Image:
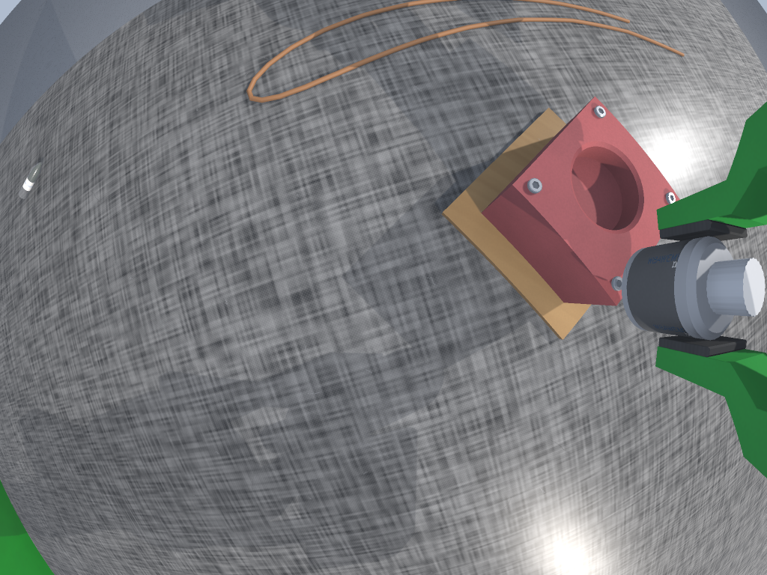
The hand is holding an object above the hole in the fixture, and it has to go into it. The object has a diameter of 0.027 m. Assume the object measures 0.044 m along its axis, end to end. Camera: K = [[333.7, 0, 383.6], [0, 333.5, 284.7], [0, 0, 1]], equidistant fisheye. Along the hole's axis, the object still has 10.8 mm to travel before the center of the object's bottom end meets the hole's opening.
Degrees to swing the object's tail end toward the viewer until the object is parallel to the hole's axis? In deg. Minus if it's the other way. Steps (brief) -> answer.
If it were straight, the object would be seen about 44° from end-on
It's seen about 44° from end-on
Its tail end leans 44 - 44 = 0°
=> 0

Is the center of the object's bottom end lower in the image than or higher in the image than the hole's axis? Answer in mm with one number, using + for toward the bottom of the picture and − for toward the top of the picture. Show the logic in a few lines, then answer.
Leading end at (646, 289), hole at (609, 185)
Gap along the axis ≈ 10.8 mm
Pushed straight in, it lands at (627, 289)
Its miss has a component of 105.5 px toward the bottom of the picture
Scale that way ≈ 2.82 px/mm
Offset = 105.5 / 2.82 = 37.4 mm
=> 37.4

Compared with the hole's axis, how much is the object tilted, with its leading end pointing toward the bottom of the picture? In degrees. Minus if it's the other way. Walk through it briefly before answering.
Leading end at (646, 289)
30 mm back along its center line: (714, 287)
If it were straight, that would be at (714, 287)
The difference has a component of 0.0 px toward the bottom of the picture
At about 3.8 px/mm, that's 0.0 / 3.8 = 0.0 mm
Its tail end leans asin(0.0 / 30) = 0° that way
=> 0

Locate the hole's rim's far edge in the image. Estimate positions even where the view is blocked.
(638, 181)

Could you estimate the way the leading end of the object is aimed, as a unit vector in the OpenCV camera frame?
[0.03, 0.02, 1.00]

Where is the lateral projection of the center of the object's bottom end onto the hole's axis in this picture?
(627, 177)

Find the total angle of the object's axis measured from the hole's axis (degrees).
0 degrees
